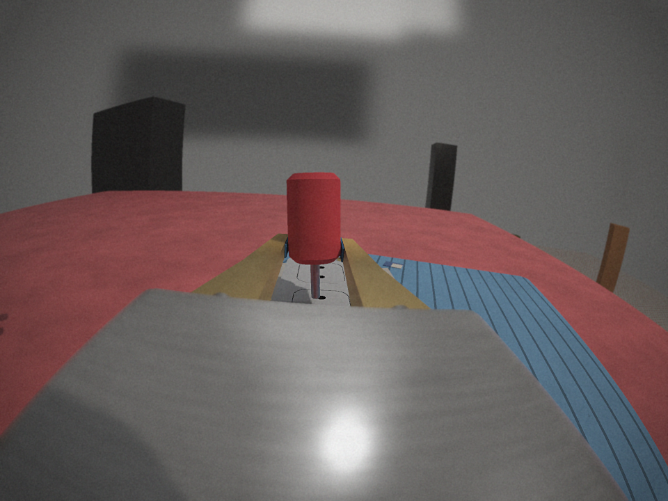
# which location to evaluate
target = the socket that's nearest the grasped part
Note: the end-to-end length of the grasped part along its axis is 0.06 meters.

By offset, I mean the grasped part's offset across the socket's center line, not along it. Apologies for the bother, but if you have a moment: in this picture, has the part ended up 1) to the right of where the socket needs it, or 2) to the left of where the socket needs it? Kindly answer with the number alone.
2
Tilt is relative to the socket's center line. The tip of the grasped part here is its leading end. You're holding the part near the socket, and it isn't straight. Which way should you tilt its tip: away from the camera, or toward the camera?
away
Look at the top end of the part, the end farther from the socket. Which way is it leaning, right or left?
Left
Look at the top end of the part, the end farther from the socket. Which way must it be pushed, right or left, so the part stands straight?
Right
